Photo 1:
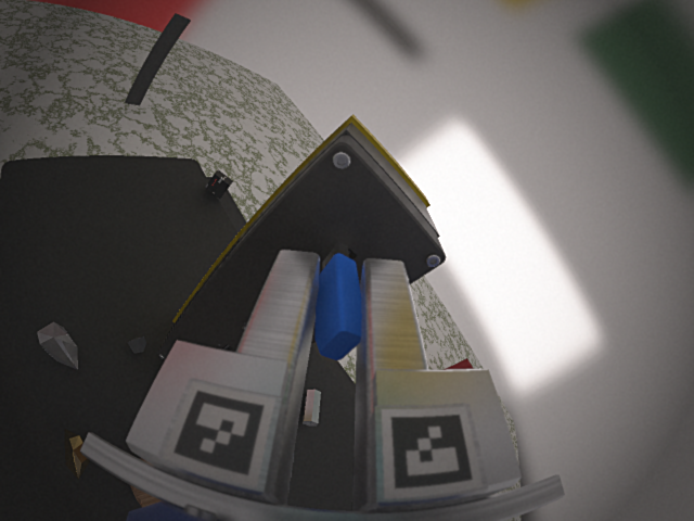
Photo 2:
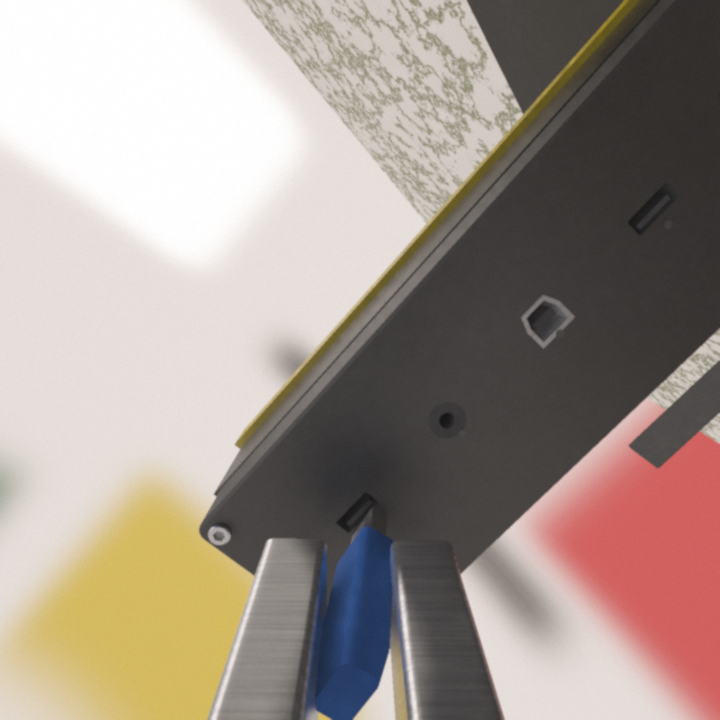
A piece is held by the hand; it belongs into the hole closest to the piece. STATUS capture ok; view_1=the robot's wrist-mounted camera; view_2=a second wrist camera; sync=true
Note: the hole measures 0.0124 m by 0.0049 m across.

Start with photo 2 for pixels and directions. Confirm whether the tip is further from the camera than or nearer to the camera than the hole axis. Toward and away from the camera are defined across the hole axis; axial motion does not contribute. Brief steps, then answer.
Photo 2: tip at (369, 524), hole at (357, 512)
Photo 1: tip at (334, 254), hole at (342, 260)
Let g be the gap along the axis, d the offset away from photo 2's camera, and s the offset to the right in photo 2
s ≈ 3.2 mm
In photo 2 it looks 3.2 mm out along the axis: 0.52 g + 0.85 d - 0.02 s = 3.2
In photo 1 it looks -2.0 mm out along the axis: 0.56 g - 0.82 d + 0.08 s = -2.0
Solving: g = 0.8 mm, d = 3.3 mm
So: Further

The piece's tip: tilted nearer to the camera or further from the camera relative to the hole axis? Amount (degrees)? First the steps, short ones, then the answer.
If it were straight, the piece would be seen about 33° from end-on
It's seen about 35° from end-on
Its rear end leans 35 - 33 = 2° further from the camera, so its tip points nearer to the camera
So: Nearer, 2°

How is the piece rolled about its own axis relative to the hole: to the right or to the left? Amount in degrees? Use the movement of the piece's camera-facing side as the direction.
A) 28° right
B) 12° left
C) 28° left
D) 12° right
B

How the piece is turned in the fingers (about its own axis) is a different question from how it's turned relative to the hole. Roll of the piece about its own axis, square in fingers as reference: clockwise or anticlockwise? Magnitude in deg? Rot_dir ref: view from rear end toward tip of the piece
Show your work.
Across its tip, its midline runs from (362, 520) to (376, 529)
Square in the fingers, that would run from (361, 524) to (378, 525)
So it's rolled about 29° clockwise
So: Clockwise, 29°

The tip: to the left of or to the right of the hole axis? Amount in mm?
Right, 3.2 mm

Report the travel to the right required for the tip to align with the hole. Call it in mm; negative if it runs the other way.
-3.2
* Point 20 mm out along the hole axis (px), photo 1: (338, 291)
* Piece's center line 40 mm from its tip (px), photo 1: (339, 327)
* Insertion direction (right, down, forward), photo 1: [0.07, -0.56, 0.83]
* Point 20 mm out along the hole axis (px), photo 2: (359, 561)
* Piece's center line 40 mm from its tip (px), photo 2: (350, 656)
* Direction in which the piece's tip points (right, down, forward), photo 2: [0.11, -0.23, 0.97]
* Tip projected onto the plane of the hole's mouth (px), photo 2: (369, 523)
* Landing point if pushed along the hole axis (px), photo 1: (335, 253)

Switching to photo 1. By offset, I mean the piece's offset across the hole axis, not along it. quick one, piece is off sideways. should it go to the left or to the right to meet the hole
to the right

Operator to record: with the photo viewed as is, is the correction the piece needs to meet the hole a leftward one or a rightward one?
Rightward
